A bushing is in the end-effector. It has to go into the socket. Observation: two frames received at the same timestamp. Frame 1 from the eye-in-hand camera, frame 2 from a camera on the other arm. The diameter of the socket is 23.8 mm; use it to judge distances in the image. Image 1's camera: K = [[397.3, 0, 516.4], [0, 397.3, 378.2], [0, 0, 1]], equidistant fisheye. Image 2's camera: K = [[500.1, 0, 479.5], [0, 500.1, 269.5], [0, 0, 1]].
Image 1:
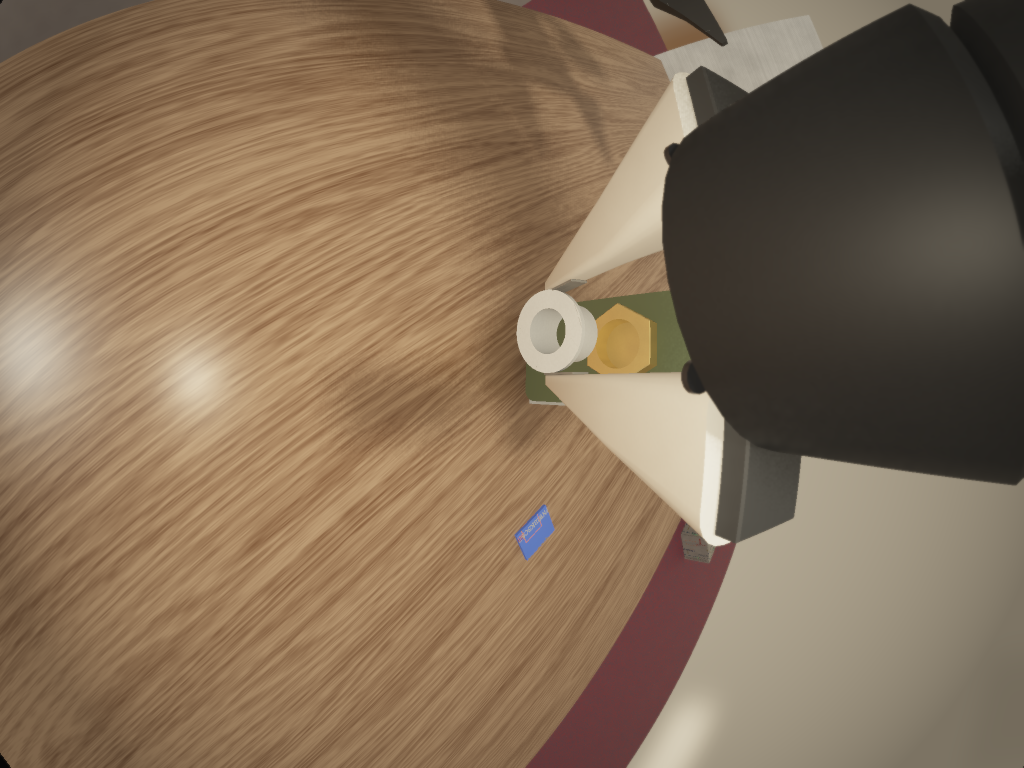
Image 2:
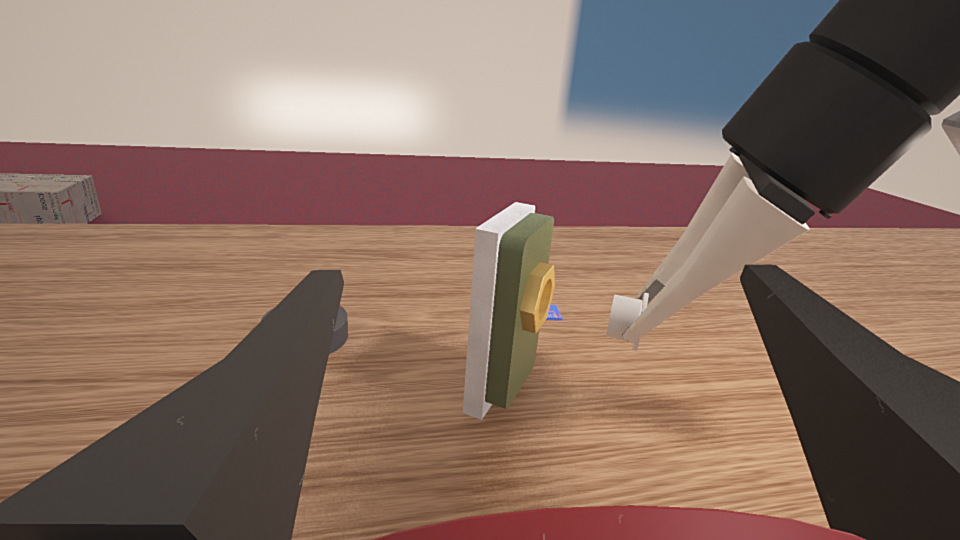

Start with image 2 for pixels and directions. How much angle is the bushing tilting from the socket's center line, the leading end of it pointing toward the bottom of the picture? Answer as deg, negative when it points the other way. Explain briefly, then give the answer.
Leading end at (610, 315)
10 mm back along its center line: (629, 319)
If it were straight, that would be at (629, 320)
The difference has a component of 0.6 px toward the top of the picture
At about 1.89 px/mm, that's 0.6 / 1.89 = 0.3 mm
Its tail end leans asin(0.3 / 10) = 2° that way, so its leading end points toward the bottom of the picture
Answer: 2

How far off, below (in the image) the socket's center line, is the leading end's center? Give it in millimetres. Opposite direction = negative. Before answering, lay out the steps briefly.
Leading end at (610, 315), socket at (545, 299)
Gap along the axis ≈ 36.2 mm
Pushed straight in, it lands at (545, 299)
Its miss has a component of 0.3 px toward the top of the picture
Scale that way ≈ 1.79 px/mm
Offset = 0.3 / 1.79 = 0.2 mm
Answer: -0.2

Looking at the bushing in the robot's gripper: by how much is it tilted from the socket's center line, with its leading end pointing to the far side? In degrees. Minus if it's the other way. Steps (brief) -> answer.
If it were straight, the bushing would be seen about 85° from end-on
It's seen about 89° from end-on
Its tail end leans 89 - 85 = 4° to the far side, so its leading end points to the near side
Answer: -4

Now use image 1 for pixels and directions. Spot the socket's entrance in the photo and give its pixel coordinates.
(617, 343)

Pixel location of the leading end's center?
(573, 333)

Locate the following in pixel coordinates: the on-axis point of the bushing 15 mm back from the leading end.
(549, 331)

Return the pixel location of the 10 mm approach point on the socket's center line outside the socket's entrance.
(606, 341)

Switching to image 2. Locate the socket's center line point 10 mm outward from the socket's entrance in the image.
(562, 303)

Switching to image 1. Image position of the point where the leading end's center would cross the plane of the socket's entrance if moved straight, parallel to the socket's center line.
(617, 344)

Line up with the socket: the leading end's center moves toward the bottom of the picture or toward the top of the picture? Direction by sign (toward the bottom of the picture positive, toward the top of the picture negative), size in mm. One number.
-0.2
